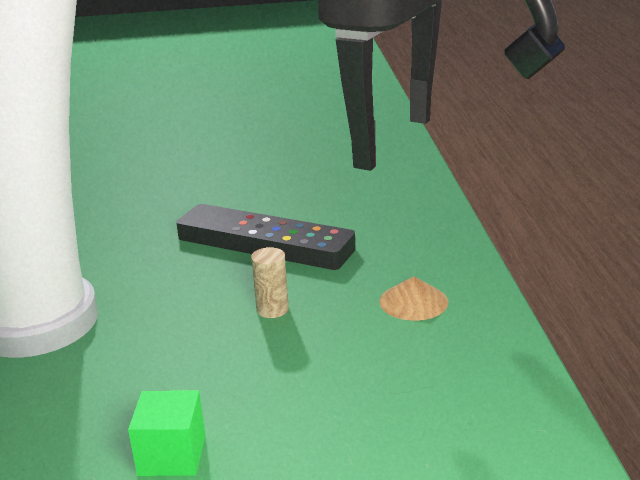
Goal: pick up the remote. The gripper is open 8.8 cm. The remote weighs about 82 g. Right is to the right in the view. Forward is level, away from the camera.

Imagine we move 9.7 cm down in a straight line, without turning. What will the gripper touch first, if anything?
Nothing
